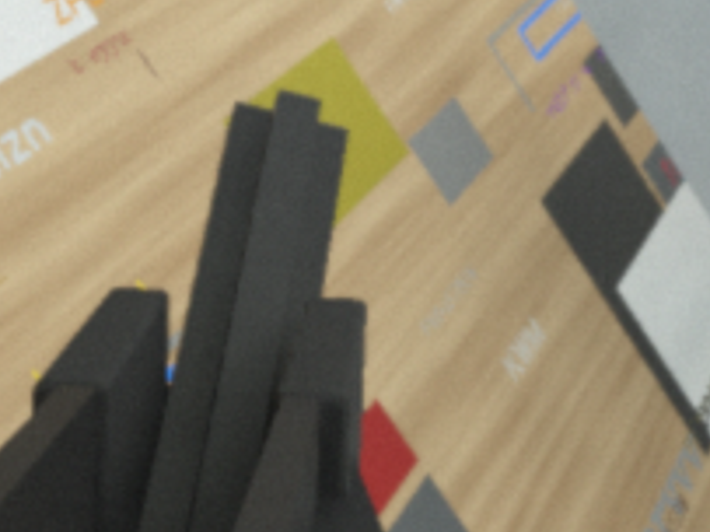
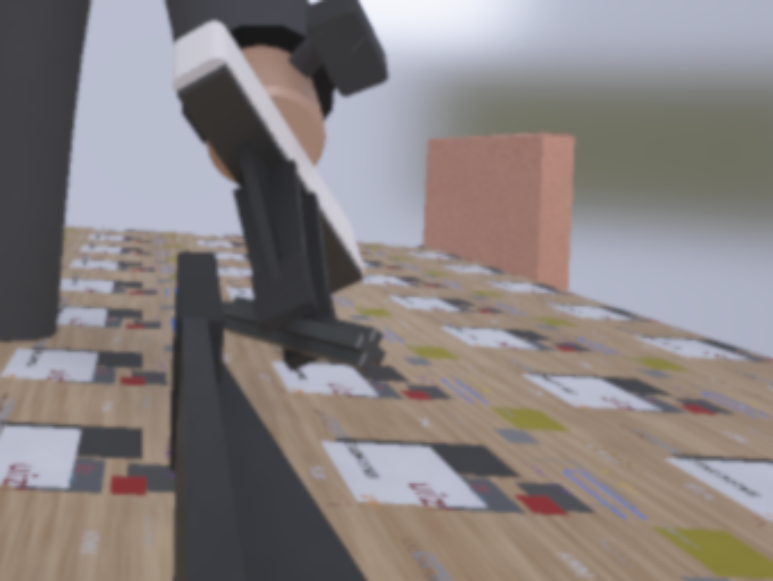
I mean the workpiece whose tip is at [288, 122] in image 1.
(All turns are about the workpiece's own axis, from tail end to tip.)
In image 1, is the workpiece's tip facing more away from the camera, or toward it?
away
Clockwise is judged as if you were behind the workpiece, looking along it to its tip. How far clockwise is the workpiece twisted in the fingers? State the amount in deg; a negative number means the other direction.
15
